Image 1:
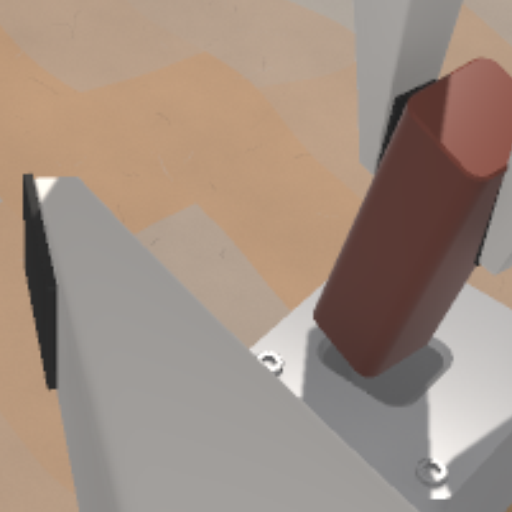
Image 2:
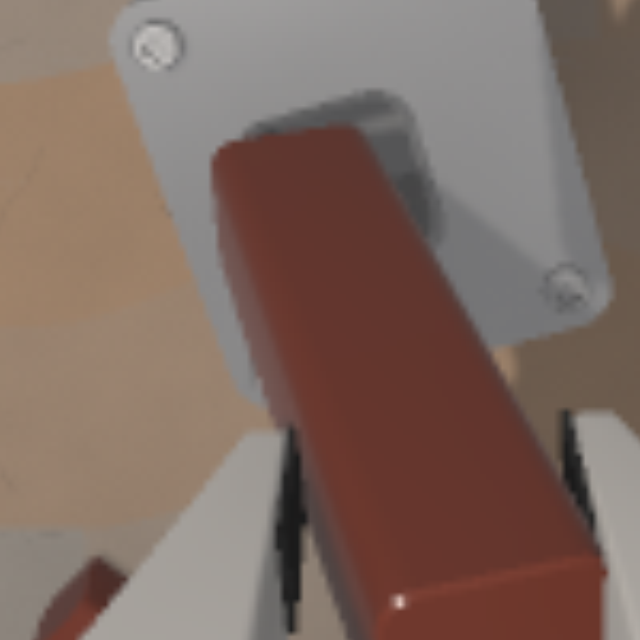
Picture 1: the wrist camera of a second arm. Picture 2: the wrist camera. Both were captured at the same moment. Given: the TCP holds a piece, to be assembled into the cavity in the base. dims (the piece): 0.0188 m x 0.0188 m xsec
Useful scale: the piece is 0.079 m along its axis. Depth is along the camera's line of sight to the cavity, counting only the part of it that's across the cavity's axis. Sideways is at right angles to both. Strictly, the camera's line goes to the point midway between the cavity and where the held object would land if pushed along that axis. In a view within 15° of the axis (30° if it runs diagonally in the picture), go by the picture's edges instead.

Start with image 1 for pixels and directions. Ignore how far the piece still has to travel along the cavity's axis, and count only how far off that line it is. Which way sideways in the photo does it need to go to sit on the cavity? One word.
right
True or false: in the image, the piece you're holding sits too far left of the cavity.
True
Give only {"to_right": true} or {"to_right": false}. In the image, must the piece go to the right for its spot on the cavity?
{"to_right": true}
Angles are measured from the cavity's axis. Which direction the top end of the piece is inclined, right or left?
It is inclined to the right.
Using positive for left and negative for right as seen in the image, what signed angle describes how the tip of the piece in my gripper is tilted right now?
6°
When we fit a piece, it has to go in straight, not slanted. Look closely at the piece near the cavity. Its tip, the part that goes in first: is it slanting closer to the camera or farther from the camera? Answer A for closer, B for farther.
B
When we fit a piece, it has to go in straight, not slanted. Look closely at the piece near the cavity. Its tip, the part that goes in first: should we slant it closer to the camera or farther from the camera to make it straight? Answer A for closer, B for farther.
A
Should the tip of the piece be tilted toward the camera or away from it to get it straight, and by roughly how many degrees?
Toward the camera, 16°
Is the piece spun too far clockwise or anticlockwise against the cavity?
clockwise
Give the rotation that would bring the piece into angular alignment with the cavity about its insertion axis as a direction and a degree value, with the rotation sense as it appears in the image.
anticlockwise 13 deg
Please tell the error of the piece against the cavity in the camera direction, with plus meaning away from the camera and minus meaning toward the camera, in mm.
+3 mm
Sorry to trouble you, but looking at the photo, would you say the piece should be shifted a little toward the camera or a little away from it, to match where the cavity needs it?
toward
